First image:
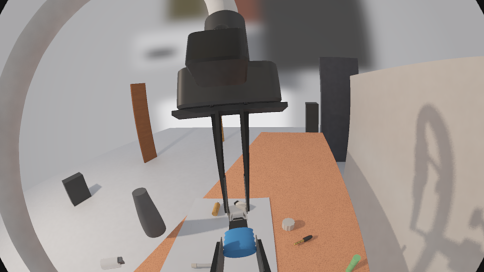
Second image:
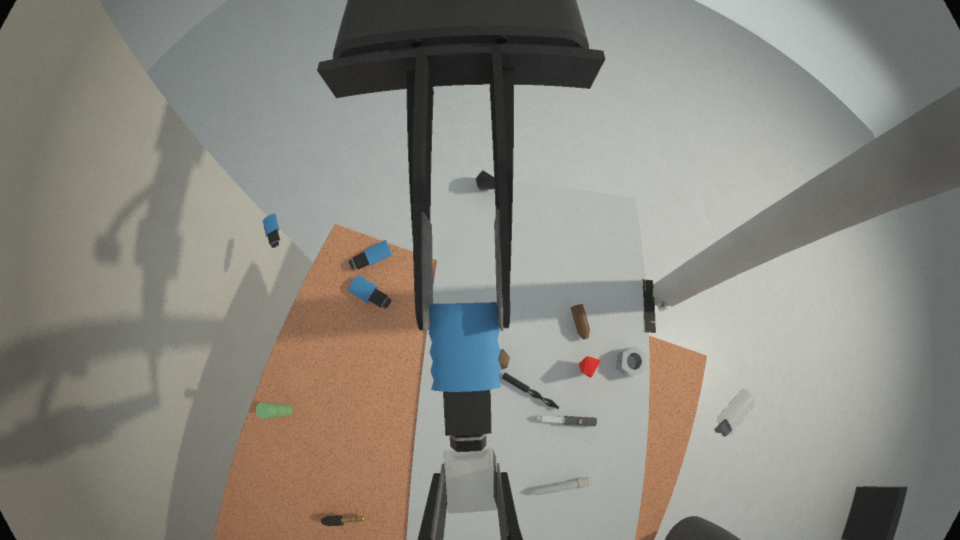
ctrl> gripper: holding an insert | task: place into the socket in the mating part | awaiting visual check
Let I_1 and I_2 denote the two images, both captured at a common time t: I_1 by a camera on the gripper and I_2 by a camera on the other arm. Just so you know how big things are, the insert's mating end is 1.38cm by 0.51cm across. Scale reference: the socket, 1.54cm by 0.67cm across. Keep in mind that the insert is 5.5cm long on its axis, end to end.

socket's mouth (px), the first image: (238, 218)
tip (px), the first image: (238, 219)
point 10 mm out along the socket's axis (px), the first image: (238, 222)
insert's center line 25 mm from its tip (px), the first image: (238, 232)
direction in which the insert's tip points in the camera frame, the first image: [-0.04, 0.01, 1.00]
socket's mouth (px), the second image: (469, 454)
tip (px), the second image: (468, 449)
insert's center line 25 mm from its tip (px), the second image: (466, 386)
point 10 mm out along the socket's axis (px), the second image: (468, 430)
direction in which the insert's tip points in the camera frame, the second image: [0.03, 0.99, -0.10]
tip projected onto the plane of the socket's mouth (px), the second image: (469, 453)
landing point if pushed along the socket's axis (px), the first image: (238, 218)
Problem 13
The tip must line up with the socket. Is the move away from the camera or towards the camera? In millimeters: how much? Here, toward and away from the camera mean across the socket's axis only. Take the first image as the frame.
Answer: 0.7 mm towards
